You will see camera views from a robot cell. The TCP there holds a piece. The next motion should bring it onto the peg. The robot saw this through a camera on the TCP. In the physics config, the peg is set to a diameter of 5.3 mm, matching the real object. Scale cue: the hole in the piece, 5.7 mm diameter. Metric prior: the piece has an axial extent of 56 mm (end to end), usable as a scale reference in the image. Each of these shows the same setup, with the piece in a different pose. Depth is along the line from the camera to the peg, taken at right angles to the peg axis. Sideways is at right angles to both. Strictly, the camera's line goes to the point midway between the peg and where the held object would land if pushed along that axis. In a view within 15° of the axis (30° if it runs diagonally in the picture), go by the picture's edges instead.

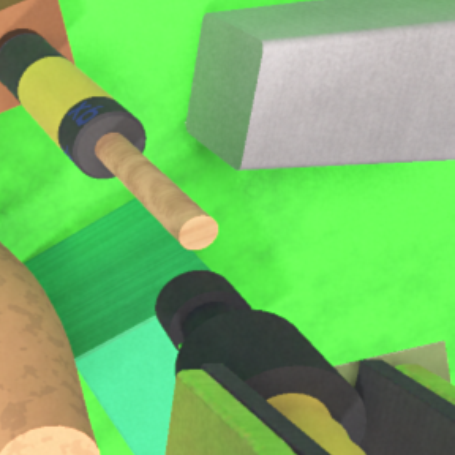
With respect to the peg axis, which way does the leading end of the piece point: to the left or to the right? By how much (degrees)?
2° right

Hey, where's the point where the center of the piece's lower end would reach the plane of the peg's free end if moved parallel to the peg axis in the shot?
(185, 293)

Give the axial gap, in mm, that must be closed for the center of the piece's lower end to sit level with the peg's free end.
3 mm

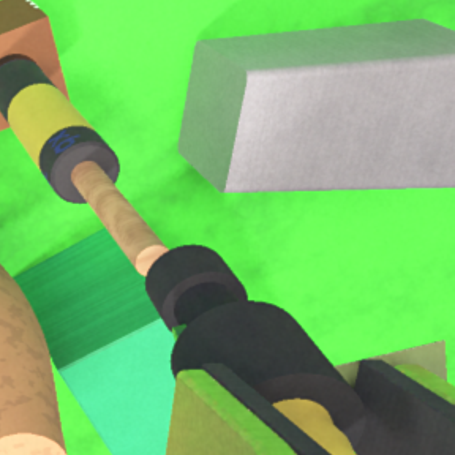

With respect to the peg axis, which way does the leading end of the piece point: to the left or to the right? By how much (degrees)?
3° right

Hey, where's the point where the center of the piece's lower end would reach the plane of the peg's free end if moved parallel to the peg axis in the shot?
(156, 243)

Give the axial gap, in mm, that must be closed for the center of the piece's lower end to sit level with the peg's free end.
11 mm

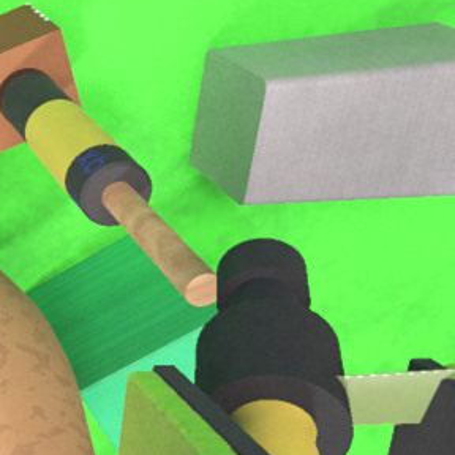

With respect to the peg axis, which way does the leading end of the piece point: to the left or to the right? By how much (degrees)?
19° right

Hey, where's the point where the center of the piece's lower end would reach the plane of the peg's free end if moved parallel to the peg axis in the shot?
(245, 256)

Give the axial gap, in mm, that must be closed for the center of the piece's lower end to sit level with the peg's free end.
4 mm

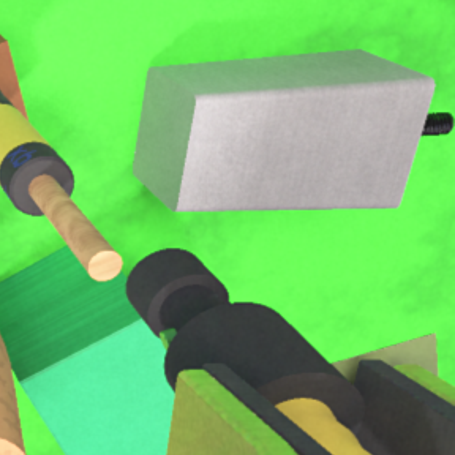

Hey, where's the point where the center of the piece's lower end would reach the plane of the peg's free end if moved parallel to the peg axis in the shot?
(119, 231)

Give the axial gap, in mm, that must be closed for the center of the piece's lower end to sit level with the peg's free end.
17 mm

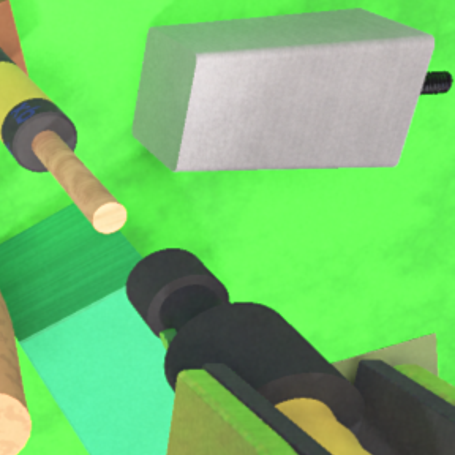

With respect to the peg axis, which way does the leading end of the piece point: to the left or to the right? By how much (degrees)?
0°

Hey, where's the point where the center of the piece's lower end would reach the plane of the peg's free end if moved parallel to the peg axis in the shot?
(109, 218)

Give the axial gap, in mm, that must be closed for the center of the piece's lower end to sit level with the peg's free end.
22 mm
